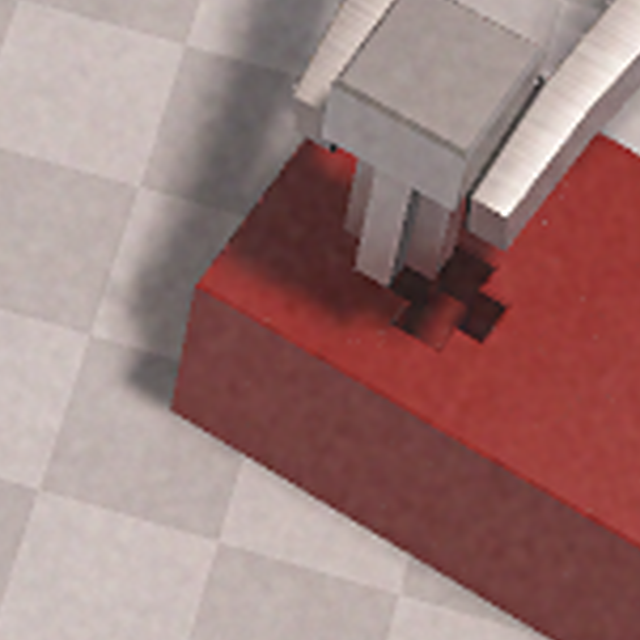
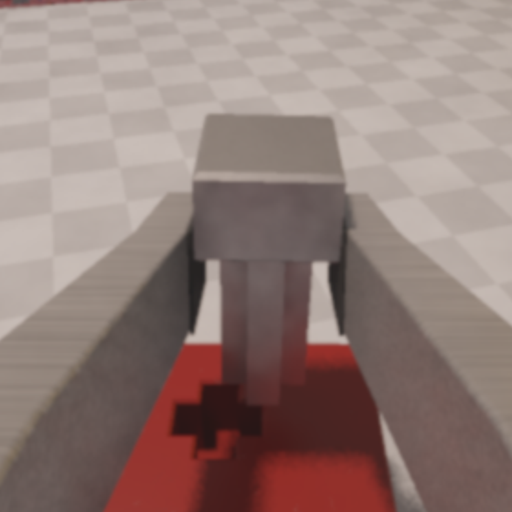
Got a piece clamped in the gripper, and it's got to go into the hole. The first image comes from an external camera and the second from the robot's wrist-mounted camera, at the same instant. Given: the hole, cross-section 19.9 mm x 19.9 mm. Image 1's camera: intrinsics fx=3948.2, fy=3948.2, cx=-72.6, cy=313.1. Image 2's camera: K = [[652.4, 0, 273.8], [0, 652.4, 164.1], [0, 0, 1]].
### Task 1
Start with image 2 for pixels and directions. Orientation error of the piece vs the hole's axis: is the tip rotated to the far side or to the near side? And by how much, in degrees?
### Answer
near side, 1°
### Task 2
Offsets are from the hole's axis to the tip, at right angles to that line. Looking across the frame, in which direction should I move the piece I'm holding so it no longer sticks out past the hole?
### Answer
To the left.
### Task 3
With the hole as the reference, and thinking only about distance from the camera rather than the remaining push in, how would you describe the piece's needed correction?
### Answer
Closer to the camera
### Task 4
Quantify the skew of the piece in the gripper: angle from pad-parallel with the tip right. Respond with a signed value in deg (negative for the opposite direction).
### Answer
-1
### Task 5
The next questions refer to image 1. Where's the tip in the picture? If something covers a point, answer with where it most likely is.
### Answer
(397, 241)
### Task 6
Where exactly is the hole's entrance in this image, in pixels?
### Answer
(445, 293)
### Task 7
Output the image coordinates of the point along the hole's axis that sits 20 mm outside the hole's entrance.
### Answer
(463, 235)
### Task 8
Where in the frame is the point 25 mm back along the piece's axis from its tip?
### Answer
(415, 166)
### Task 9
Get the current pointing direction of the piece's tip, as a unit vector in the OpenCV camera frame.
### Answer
[-0.01, 0.48, 0.88]
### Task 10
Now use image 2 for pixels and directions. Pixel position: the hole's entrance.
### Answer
(217, 417)
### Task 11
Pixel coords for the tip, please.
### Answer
(263, 373)
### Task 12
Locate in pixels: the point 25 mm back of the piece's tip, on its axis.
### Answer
(265, 283)
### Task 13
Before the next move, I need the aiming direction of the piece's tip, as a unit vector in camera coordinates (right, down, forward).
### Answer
[-0.03, 0.88, 0.48]
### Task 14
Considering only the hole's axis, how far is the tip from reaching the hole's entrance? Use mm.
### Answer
11.2 mm
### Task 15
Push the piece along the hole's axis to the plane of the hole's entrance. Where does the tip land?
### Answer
(263, 408)
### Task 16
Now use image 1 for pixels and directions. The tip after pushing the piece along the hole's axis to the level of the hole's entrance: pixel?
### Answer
(388, 274)
